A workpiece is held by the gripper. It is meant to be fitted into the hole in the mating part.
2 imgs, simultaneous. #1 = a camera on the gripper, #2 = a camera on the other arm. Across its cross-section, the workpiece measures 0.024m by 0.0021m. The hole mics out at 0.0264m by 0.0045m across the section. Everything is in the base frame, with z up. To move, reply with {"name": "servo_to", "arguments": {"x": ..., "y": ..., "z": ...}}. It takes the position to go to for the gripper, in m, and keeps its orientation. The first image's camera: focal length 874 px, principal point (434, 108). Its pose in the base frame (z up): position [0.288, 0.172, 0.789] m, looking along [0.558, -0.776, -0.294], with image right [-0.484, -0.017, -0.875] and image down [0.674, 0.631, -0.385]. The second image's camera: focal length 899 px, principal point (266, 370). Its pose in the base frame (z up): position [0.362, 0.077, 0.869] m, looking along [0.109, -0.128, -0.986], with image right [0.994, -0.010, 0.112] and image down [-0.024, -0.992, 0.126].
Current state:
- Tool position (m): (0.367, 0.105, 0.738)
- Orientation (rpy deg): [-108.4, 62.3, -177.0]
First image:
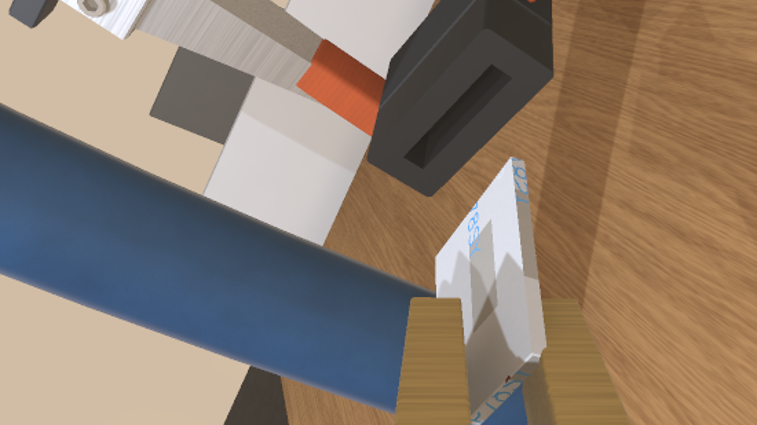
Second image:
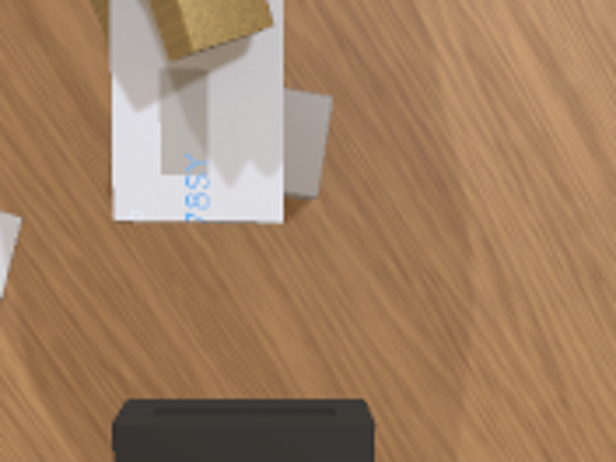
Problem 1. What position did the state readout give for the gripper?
(0.367, 0.105, 0.738)
